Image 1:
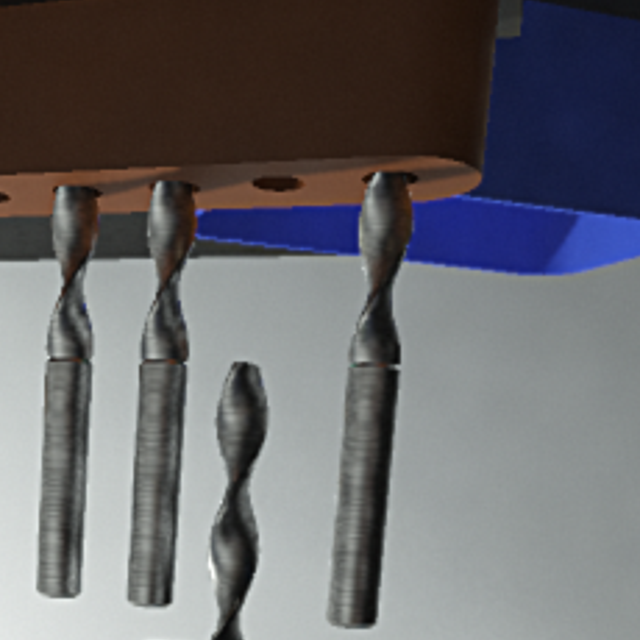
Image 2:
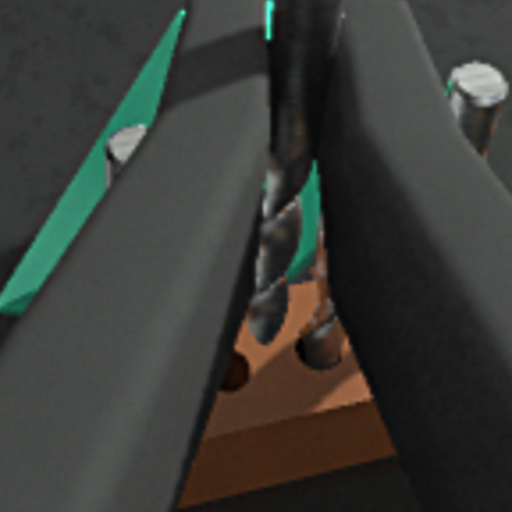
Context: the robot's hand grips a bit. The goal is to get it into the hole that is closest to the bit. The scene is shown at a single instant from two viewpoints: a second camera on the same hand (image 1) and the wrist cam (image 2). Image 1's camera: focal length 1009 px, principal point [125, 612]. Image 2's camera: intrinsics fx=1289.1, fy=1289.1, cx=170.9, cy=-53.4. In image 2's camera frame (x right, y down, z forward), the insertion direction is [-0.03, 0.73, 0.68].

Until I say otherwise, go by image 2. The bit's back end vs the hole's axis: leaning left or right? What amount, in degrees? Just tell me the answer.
0°

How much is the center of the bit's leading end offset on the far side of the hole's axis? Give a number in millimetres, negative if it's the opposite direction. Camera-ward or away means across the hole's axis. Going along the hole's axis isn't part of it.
-5

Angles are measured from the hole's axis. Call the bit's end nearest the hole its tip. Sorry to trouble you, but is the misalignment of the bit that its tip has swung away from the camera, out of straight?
Yes

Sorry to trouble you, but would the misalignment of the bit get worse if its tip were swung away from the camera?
Yes

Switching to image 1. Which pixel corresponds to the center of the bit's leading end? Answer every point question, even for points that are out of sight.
[246, 365]

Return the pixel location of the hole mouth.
[278, 183]

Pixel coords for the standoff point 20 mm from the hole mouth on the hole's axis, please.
[265, 359]

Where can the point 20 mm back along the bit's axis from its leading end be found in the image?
[234, 540]

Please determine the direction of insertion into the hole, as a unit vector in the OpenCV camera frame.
[0.06, -0.99, -0.14]

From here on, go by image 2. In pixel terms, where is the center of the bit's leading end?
[258, 322]

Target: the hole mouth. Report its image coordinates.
[227, 370]

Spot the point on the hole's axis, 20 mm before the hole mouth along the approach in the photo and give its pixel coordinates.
[236, 286]

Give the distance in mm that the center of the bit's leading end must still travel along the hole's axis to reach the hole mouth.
22 mm

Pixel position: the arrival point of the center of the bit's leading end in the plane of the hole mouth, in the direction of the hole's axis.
[246, 411]

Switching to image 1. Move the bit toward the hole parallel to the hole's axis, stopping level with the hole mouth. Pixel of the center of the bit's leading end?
[260, 168]

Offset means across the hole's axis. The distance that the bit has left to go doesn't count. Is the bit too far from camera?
No

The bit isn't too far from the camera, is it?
No, it isn't.
